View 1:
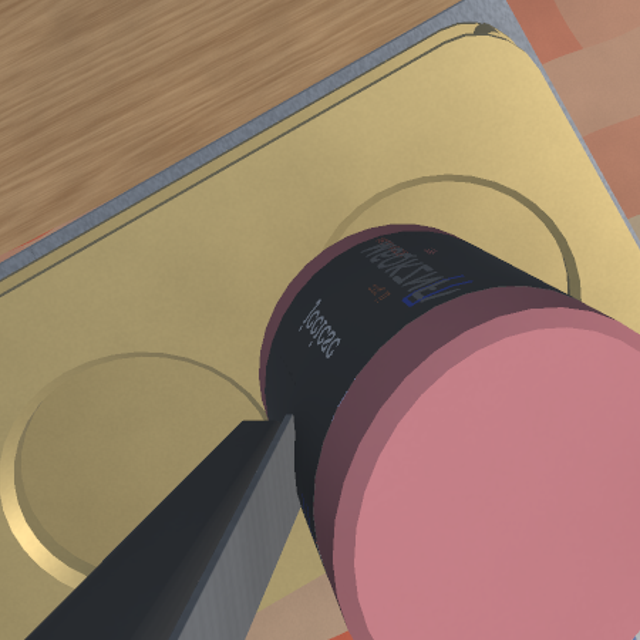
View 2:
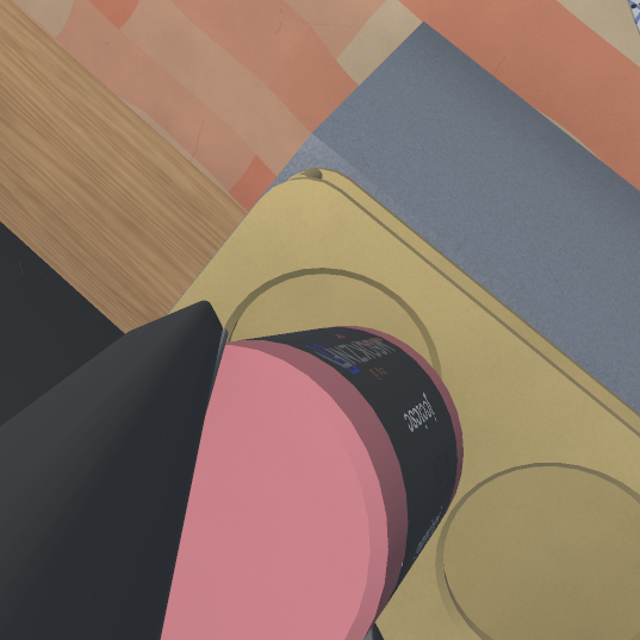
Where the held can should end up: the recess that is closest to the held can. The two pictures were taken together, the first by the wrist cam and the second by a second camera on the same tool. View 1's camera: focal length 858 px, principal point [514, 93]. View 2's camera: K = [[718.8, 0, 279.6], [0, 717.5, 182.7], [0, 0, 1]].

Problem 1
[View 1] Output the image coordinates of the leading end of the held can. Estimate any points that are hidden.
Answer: [391, 351]
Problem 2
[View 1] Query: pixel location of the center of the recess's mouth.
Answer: [447, 306]
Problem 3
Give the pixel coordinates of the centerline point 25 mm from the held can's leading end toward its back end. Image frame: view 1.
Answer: [432, 396]
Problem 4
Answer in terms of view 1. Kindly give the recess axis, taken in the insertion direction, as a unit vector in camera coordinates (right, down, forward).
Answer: [-0.11, -0.16, 0.98]
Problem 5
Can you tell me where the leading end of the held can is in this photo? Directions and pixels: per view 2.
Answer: [354, 435]
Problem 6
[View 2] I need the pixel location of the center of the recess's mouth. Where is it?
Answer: [325, 380]
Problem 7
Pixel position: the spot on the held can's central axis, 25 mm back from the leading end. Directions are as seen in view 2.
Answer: [316, 459]
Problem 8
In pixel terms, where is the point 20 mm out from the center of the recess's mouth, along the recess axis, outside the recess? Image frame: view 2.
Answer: [314, 413]
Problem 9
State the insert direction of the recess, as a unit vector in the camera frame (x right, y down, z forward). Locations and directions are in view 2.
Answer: [0.18, -0.11, 0.98]
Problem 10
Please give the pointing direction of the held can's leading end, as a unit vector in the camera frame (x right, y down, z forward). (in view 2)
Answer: [0.39, 0.13, 0.91]
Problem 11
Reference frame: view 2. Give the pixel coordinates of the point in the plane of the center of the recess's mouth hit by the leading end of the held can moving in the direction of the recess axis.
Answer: [357, 416]
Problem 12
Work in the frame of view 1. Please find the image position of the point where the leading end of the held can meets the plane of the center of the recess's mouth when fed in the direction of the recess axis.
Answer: [393, 328]
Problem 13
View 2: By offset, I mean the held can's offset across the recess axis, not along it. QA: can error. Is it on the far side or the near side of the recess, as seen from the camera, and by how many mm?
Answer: Far side, 7 mm
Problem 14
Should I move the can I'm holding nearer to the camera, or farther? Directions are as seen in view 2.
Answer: I should move it nearer.
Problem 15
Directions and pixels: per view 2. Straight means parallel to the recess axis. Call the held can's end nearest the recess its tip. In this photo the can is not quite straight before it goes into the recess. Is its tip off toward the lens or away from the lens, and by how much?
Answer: Away from the lens, 10°
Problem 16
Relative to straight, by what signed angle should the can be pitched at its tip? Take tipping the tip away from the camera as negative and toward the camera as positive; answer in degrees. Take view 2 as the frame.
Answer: +10°
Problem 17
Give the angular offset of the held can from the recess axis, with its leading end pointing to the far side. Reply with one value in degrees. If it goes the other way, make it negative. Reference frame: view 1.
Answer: 7
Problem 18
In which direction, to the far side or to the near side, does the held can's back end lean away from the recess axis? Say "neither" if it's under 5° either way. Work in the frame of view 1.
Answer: near side
